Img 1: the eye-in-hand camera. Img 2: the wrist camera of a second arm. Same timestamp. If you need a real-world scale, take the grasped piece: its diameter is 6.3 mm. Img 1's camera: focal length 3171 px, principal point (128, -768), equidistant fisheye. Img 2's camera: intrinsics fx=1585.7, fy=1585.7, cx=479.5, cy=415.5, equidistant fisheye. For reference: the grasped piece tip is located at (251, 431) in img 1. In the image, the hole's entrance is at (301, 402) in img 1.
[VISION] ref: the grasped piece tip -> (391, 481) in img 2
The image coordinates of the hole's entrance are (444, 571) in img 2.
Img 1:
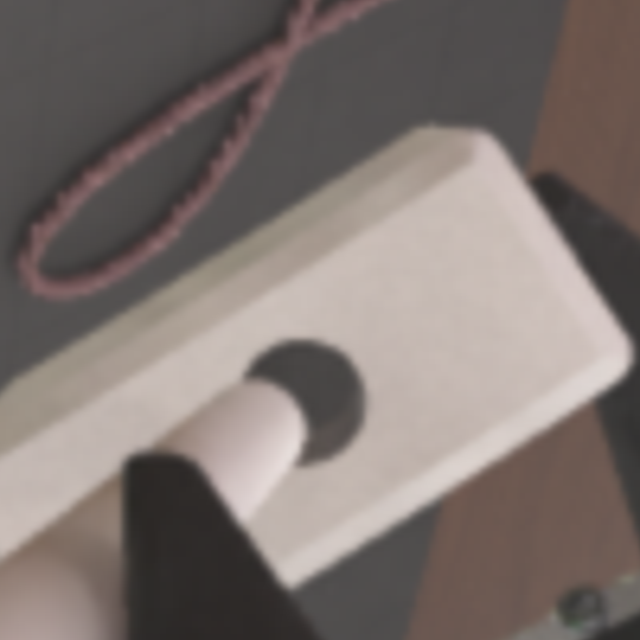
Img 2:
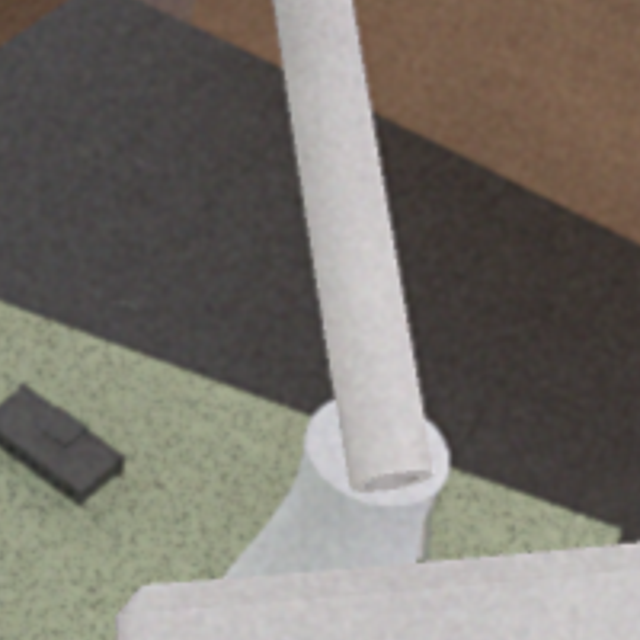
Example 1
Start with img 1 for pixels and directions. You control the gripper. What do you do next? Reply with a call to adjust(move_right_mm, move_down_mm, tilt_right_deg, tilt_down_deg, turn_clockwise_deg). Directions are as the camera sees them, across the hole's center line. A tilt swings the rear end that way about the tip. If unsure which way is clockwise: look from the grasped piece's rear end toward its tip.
adjust(3.1, -1.1, 5, 0, 0)
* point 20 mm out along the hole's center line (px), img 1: (304, 434)
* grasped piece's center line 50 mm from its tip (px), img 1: (146, 534)
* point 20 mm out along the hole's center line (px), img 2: (419, 308)
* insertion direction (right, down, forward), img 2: [0.10, 0.98, -0.19]
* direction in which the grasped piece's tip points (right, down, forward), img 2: [0.18, 0.96, -0.23]
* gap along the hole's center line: 7.1 mm
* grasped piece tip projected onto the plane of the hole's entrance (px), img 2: (400, 576)
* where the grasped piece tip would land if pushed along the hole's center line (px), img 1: (252, 420)

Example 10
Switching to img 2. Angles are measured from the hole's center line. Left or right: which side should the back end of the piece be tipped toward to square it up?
Right

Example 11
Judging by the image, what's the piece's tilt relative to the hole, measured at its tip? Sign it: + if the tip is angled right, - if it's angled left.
4.4°
